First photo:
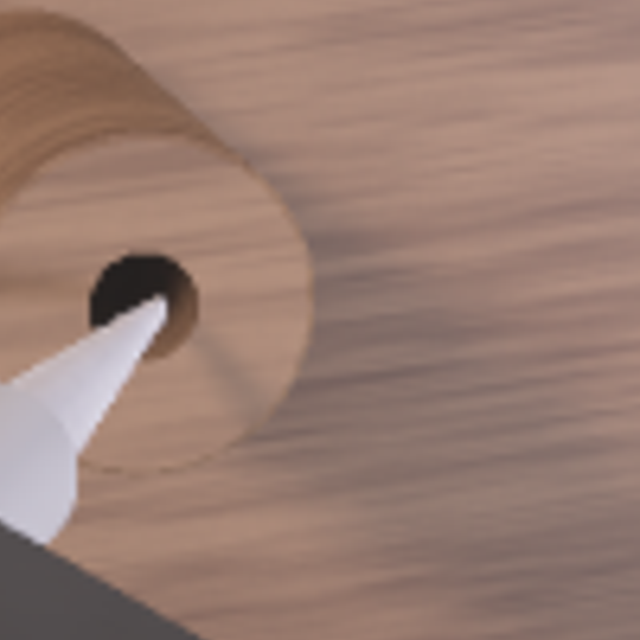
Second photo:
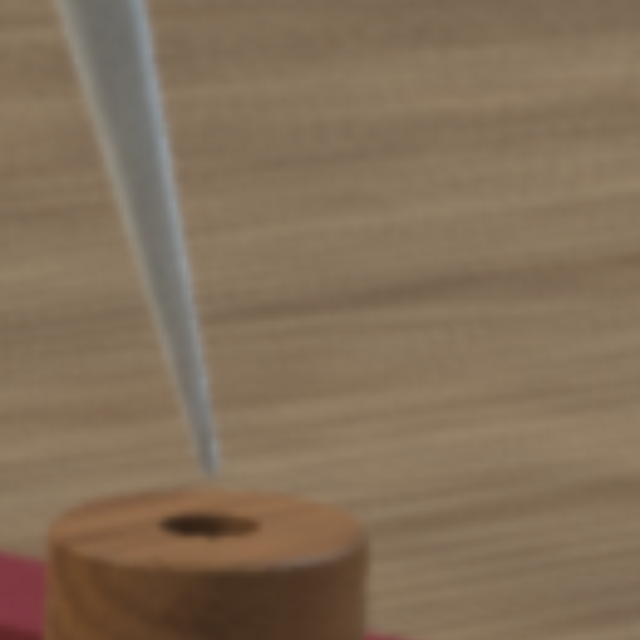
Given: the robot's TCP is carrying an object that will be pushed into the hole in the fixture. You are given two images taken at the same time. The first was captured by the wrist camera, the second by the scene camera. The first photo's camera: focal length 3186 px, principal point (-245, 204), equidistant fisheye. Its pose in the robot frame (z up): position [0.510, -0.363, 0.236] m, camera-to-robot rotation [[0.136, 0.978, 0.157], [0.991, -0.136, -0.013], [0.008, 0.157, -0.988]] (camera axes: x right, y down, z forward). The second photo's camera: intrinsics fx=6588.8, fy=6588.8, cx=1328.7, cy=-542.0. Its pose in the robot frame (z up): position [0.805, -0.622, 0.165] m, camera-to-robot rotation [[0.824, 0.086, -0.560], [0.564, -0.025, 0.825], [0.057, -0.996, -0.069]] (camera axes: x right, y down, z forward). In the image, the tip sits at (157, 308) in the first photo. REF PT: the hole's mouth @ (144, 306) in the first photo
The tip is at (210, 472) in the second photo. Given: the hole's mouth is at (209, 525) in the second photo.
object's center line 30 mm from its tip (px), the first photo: (21, 439)
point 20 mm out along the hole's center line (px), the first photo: (199, 388)
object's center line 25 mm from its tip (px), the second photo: (118, 78)
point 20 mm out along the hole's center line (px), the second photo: (225, 183)
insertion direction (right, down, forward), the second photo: [-0.06, 1.00, 0.07]
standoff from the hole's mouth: 3.0 mm
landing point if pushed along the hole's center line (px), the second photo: (208, 523)
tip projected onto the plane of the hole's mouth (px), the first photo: (150, 297)
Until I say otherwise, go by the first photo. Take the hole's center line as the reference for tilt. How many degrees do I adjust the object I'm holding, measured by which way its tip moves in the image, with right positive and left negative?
-19°
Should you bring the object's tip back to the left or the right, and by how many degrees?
The left, 19°
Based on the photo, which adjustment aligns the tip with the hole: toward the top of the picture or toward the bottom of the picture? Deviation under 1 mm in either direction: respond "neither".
neither
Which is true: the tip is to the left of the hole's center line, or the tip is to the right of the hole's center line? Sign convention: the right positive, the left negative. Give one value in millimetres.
+0.3
